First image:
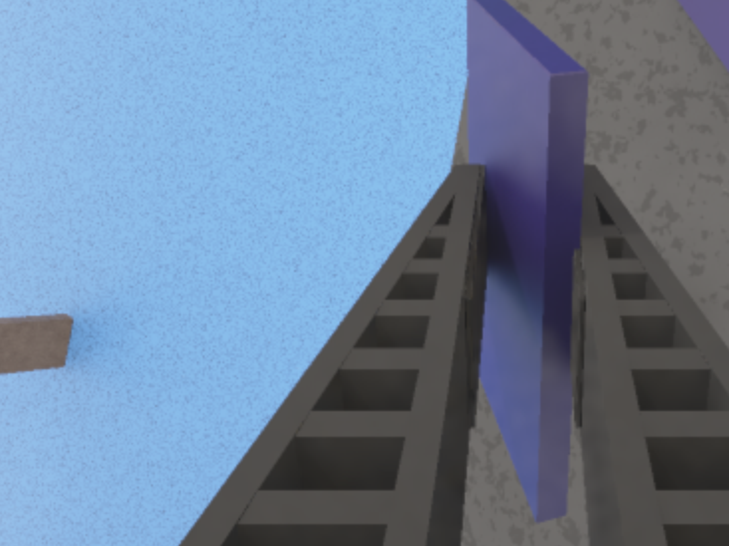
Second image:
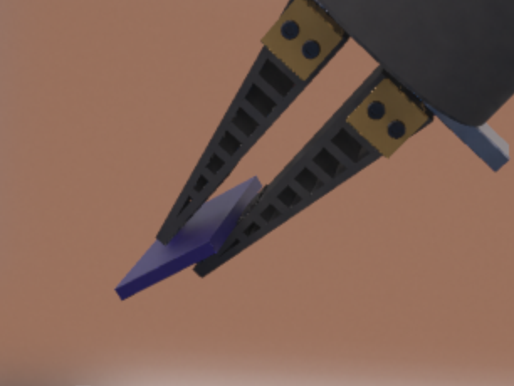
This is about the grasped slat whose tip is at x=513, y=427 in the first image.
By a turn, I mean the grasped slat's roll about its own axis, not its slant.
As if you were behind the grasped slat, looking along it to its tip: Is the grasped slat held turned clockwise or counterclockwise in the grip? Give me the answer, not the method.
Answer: counterclockwise
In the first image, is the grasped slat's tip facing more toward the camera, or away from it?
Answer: away
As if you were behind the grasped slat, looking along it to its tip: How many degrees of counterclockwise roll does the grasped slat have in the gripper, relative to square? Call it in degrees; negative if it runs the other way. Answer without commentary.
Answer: +18.2
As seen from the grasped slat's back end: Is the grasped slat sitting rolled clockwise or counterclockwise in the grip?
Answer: counterclockwise
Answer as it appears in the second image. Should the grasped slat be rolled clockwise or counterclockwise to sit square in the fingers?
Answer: counterclockwise
